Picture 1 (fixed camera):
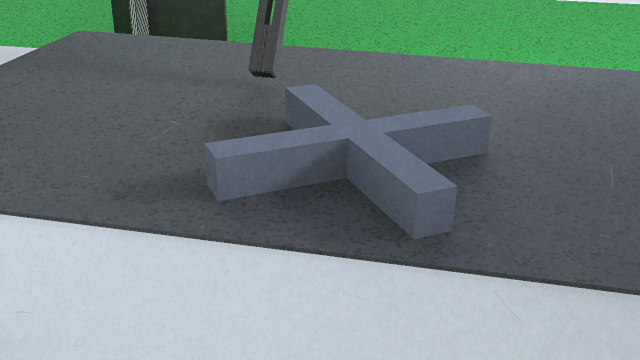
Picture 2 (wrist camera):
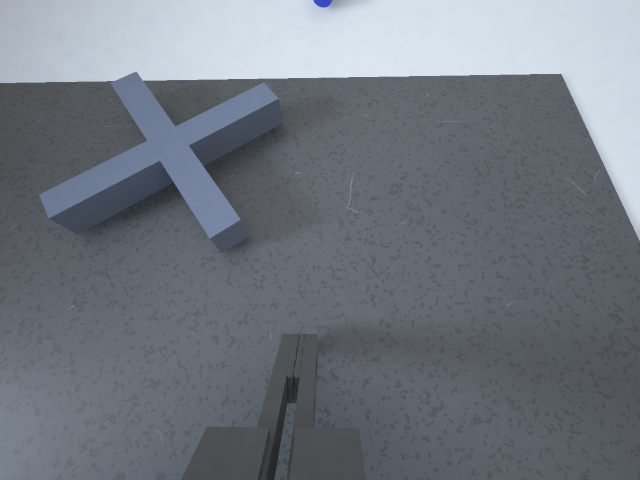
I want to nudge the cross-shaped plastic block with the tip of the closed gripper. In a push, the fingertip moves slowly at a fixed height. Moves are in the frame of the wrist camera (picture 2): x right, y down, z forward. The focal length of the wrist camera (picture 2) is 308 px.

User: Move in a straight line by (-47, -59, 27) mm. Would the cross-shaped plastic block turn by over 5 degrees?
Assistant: No

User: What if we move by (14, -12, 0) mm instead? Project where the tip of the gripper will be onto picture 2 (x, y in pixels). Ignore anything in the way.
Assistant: (334, 314)
